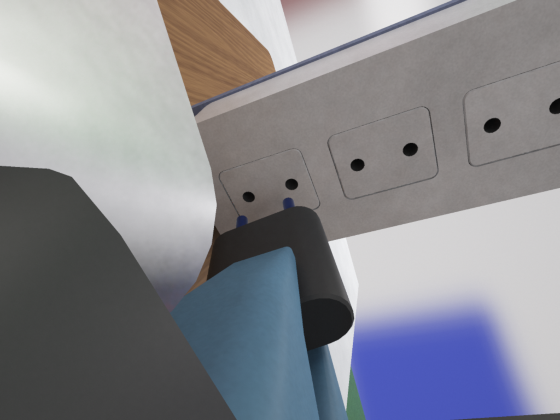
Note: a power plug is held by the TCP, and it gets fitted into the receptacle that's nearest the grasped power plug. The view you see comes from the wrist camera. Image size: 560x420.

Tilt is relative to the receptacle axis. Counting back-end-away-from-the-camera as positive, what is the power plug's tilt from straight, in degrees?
-7 degrees
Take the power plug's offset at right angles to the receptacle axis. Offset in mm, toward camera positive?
-2.6 mm
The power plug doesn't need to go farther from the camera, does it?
No, it doesn't.
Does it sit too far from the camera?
Yes.
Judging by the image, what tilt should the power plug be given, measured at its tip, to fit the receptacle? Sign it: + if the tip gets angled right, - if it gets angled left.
9°
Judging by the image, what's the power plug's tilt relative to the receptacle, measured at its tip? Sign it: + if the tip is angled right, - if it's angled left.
-9°
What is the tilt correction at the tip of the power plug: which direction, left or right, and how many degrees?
Right, 9°
